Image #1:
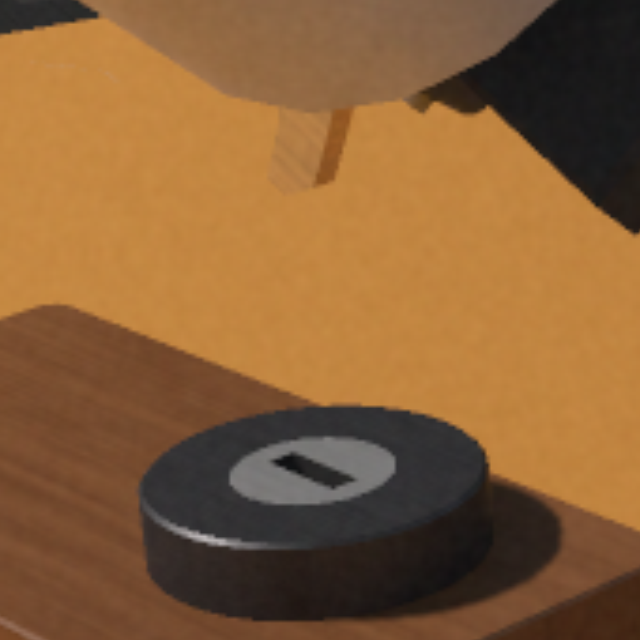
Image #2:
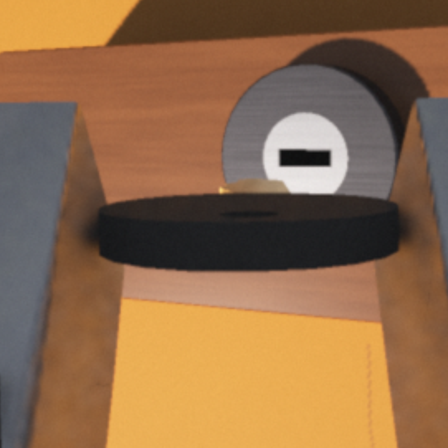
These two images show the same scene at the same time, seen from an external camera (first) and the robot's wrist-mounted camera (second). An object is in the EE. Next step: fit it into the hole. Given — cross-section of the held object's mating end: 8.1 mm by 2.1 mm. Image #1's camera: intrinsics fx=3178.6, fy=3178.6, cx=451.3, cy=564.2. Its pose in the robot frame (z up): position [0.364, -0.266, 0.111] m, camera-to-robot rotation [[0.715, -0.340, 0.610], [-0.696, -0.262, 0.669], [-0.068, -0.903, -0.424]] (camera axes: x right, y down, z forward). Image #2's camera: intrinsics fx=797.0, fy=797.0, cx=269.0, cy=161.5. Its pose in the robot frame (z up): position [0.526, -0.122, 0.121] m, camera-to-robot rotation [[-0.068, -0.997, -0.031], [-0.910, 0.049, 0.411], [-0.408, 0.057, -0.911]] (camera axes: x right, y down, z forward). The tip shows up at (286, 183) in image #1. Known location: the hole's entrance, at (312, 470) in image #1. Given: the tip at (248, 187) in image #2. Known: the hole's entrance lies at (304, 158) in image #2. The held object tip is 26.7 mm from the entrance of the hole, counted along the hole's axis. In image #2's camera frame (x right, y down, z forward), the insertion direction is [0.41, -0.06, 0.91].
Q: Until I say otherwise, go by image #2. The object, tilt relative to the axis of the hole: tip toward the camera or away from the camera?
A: away
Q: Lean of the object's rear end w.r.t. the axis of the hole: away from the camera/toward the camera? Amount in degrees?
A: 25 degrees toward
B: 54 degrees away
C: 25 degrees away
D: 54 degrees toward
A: A
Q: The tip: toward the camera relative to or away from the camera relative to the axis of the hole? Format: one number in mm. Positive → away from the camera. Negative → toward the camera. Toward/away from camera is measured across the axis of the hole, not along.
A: -2.7
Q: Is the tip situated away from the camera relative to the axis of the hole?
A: no
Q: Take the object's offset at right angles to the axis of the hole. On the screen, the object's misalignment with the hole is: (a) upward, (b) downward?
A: (b) downward
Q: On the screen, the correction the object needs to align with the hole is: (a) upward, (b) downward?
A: (a) upward
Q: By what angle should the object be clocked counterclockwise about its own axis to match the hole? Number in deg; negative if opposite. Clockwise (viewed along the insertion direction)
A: 0
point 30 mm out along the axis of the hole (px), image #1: (280, 129)
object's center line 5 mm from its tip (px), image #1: (298, 134)
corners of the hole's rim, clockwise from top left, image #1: (268, 462), (293, 452), (358, 479), (332, 489)
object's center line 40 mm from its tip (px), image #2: (249, 227)
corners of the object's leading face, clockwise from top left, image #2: (239, 179), (258, 178), (258, 195), (239, 196)
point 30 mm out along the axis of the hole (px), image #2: (214, 170)
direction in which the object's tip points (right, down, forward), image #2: [-0.03, -0.04, 1.00]
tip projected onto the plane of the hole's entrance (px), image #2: (323, 172)
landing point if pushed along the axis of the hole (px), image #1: (314, 488)
